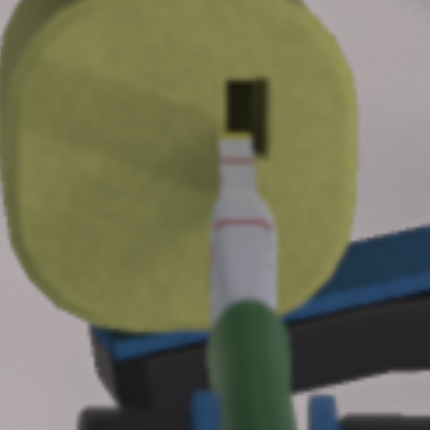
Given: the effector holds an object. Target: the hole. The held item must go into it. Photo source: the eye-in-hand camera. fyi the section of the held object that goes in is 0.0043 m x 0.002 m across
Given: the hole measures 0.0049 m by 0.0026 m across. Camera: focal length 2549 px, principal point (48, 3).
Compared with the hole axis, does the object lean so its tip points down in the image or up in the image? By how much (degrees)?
Up, 8°
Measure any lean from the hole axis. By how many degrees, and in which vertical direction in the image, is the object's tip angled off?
8° up
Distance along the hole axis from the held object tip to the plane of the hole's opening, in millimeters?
Can't tell exactly from nearly end-on: roughly 0 to 10 mm. A look from the side would help.
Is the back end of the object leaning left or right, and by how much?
Left, 5°
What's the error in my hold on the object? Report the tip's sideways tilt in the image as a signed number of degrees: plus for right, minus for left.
5°
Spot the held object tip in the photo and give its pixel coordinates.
(234, 164)
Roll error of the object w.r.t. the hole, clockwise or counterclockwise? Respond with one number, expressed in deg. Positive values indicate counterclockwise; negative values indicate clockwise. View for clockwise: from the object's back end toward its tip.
1
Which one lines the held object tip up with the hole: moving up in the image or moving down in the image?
Up
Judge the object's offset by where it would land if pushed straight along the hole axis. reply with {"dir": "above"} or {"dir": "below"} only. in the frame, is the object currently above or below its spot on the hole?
{"dir": "below"}
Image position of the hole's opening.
(246, 118)
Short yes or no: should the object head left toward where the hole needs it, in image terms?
No
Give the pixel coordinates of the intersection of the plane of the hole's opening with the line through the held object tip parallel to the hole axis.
(233, 162)
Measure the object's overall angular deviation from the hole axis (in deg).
10°
